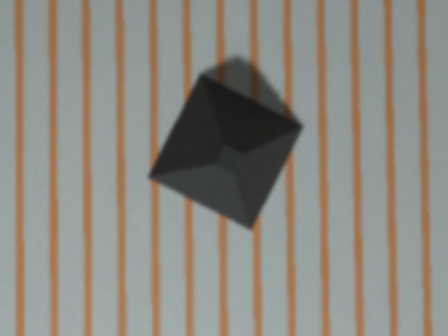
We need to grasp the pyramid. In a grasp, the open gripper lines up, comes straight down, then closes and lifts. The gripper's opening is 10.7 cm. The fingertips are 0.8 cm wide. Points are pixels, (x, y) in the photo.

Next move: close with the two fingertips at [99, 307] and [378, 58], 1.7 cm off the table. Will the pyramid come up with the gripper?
No
